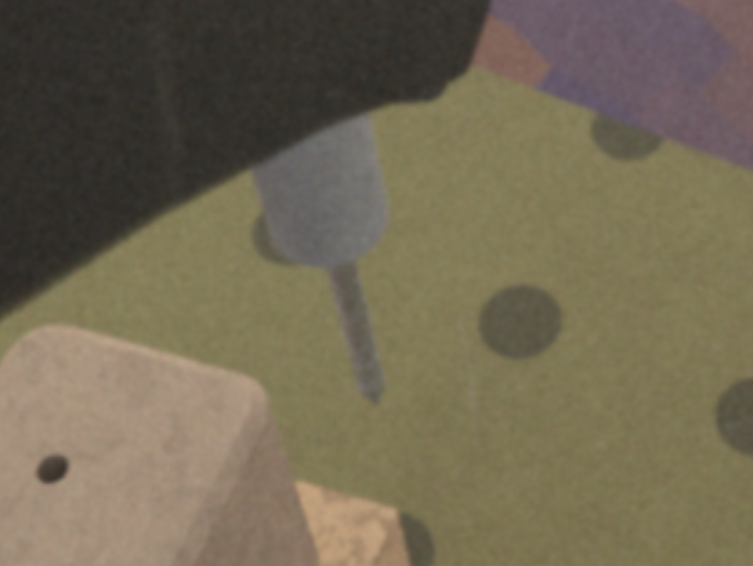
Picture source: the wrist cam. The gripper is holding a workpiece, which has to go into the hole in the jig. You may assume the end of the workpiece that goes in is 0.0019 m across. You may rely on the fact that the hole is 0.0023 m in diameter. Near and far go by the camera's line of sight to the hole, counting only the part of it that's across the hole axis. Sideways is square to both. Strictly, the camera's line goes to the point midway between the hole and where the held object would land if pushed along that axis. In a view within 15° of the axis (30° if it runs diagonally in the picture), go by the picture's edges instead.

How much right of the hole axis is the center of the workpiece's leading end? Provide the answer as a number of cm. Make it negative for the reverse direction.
+2.13
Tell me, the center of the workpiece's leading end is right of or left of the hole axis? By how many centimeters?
2.13 cm right
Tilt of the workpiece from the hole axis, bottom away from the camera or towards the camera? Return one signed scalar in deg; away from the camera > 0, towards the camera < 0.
-2
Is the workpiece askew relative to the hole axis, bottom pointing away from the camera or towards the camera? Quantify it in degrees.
2° towards
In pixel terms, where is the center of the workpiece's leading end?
(376, 403)
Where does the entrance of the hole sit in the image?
(52, 469)
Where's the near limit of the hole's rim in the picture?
(57, 481)
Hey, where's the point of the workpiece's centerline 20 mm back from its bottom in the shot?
(338, 255)
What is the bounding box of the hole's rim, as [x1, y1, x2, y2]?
[36, 454, 69, 483]
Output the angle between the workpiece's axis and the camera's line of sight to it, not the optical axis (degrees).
28
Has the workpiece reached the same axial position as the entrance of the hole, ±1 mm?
No
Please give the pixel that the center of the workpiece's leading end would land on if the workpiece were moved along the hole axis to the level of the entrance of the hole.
(388, 459)
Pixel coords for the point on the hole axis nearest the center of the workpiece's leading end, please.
(18, 412)
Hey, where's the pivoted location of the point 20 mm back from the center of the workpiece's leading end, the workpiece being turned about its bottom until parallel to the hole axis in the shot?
(345, 260)
